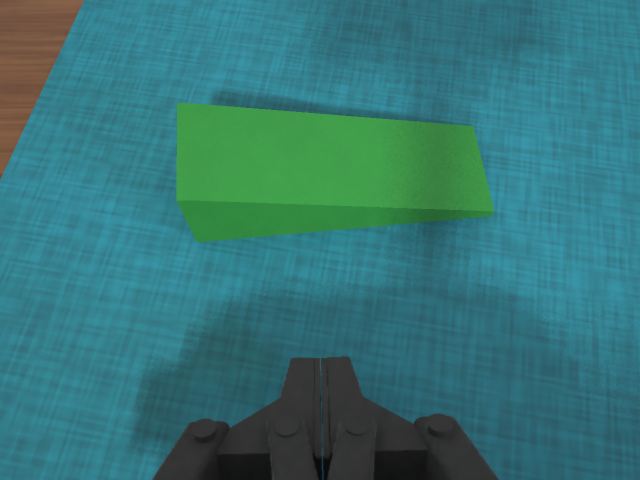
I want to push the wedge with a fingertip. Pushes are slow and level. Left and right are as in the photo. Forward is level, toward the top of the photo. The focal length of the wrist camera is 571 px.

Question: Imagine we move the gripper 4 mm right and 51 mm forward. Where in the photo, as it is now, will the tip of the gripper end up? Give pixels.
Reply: (334, 181)

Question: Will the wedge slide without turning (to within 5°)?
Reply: No

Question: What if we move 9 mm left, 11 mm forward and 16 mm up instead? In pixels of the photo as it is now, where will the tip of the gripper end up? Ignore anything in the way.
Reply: (278, 312)
